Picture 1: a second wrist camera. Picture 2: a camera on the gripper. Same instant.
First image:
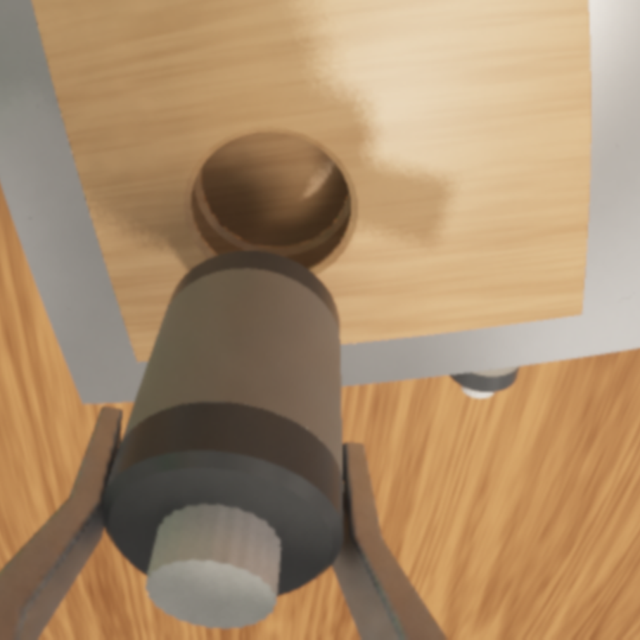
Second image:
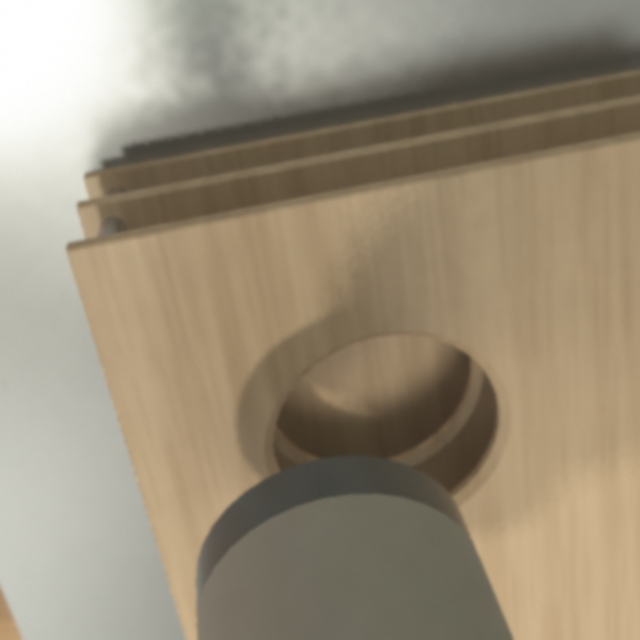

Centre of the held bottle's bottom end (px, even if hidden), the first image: (253, 321)
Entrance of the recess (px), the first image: (270, 210)
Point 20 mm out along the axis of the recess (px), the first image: (265, 243)
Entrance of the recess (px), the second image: (390, 439)
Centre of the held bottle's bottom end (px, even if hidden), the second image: (332, 557)
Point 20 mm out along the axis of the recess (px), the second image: (414, 508)
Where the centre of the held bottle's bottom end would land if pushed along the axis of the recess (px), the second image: (307, 437)
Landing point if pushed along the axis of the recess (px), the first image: (263, 261)
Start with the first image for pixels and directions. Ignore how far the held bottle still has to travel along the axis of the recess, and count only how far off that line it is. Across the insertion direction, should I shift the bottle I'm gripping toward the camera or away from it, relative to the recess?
I should shift it toward the camera.
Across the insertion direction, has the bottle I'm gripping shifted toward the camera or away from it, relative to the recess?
It has shifted away from the camera.
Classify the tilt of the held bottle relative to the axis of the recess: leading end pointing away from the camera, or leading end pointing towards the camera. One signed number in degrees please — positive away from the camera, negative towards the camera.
0.0
